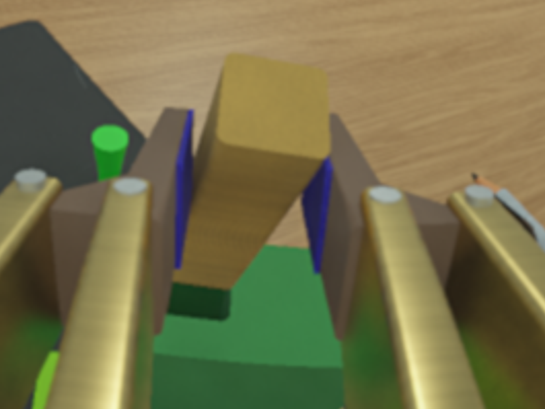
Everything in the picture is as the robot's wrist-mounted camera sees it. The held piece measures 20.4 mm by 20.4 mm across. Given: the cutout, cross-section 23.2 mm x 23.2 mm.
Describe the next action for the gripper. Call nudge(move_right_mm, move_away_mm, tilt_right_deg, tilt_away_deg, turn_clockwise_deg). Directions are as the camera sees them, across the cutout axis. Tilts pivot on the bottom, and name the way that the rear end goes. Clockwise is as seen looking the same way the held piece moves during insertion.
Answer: nudge(0.2, 1.9, -5, 15, 0)
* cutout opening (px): (196, 288)
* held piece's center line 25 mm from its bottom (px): (218, 221)
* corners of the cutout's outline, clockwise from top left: (164, 255), (232, 264), (230, 322), (156, 313)
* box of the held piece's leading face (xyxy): [164, 216, 239, 289]
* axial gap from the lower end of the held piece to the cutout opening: 23.1 mm
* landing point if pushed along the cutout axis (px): (194, 292)
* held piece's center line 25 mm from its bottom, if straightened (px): (214, 199)
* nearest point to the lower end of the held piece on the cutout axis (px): (204, 248)
